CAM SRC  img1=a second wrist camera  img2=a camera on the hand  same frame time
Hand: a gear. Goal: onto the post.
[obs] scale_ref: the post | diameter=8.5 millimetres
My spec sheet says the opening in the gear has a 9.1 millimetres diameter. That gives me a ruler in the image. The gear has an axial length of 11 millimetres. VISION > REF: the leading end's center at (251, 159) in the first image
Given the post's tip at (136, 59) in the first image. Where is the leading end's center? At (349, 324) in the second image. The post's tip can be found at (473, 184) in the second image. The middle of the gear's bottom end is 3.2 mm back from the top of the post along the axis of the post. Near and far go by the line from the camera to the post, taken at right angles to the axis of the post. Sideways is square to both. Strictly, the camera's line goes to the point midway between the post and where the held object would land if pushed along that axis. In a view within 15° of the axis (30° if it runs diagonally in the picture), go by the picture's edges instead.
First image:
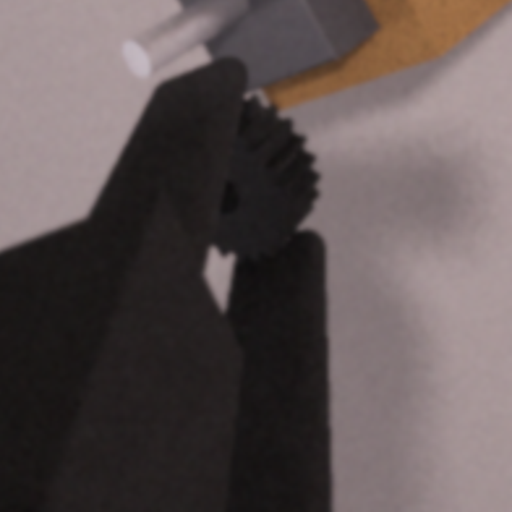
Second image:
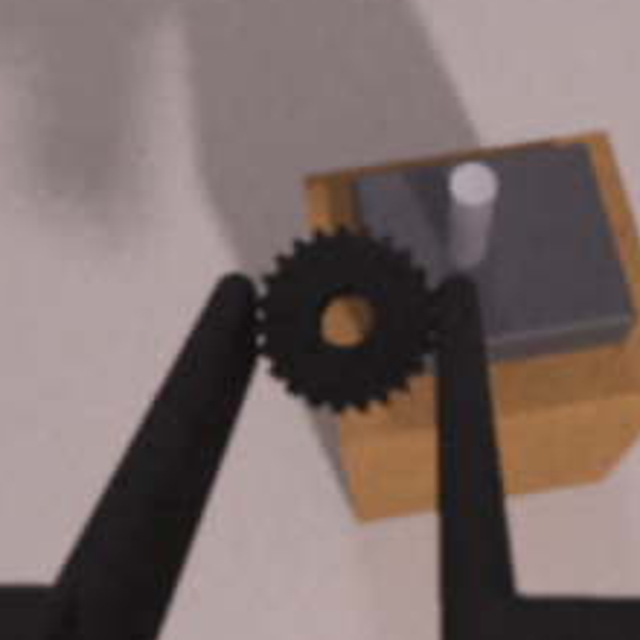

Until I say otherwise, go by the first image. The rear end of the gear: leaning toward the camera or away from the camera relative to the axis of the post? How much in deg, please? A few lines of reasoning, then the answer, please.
Leading end at (251, 159)
10 mm back along its center line: (221, 188)
If it were straight, that would be at (213, 187)
The difference has a component of 5.5 px toward the camera
At about 2.86 px/mm, that's 5.5 / 2.86 = 1.9 mm
Its rear end leans asin(1.9 / 10) = 11° that way, so its leading end points away from the camera
Answer: Toward, 11°

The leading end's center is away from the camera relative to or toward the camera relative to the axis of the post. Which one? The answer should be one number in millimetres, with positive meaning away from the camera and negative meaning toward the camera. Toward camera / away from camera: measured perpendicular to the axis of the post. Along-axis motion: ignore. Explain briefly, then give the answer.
The first image: leading end at (251, 159), post at (136, 59)
The second image: leading end at (349, 324), post at (473, 184)
Let g be the gap along the axis, d the offset away from the first image's camera, and s the offset downward in the first image
s ≈ 28.8 mm
In the first image it looks -8.9 mm out along the axis: 0.87 g + 0.5 d - 0.04 s = -8.9
In the second image it looks -26.2 mm out along the axis: 0.46 g + 0.81 d - 0.37 s = -26.2
Solving: g = 3.2 mm, d = -21.0 mm
Answer: -21.0
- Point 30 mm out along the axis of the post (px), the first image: (14, 130)
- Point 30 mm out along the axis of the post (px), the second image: (485, 97)
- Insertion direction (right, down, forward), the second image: [0.01, 0.49, 0.87]
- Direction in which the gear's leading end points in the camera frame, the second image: [0.04, 0.30, 0.95]
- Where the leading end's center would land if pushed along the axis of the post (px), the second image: (350, 331)
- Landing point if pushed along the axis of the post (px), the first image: (262, 150)

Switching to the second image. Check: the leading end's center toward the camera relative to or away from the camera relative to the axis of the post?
Toward

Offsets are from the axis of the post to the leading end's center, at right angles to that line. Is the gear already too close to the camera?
Yes
